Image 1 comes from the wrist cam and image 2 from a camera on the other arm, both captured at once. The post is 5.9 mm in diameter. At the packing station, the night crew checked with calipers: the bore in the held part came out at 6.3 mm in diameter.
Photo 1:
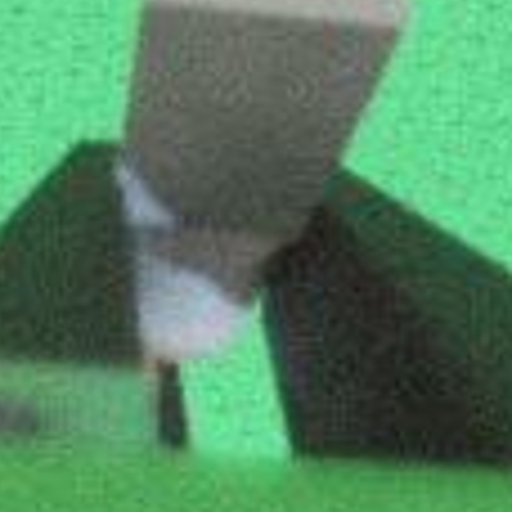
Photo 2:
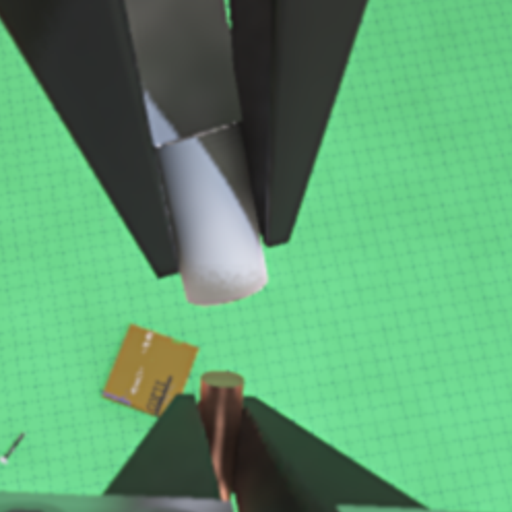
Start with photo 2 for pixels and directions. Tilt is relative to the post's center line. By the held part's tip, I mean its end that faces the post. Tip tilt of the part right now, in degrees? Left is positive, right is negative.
-16°

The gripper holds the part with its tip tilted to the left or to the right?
The tip is tilted to the right.

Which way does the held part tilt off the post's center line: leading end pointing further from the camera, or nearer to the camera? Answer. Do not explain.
further

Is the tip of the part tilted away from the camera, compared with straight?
Yes

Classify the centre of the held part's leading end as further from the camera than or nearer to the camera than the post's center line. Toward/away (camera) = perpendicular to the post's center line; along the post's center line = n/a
further

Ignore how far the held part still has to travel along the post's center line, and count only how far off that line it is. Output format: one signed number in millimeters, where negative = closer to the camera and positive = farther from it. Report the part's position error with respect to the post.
3

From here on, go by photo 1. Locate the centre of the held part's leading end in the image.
(178, 295)

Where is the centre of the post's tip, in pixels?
(123, 376)

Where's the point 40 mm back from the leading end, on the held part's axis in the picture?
(259, 26)

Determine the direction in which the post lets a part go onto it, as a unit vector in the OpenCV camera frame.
[-0.25, 0.30, 0.92]

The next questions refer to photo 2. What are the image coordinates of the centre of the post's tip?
(222, 378)

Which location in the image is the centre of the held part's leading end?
(226, 290)

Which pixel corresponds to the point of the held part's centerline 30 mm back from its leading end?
(171, 28)

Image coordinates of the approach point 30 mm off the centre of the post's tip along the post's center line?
(245, 128)

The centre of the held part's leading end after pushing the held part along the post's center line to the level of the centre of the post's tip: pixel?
(219, 368)

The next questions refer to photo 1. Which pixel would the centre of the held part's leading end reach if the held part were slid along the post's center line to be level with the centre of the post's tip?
(126, 335)

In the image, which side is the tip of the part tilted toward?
Right

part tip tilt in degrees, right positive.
17

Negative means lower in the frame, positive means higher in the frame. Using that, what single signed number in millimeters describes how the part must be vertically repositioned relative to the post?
-3 mm

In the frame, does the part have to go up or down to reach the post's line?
It has to go down in the frame.
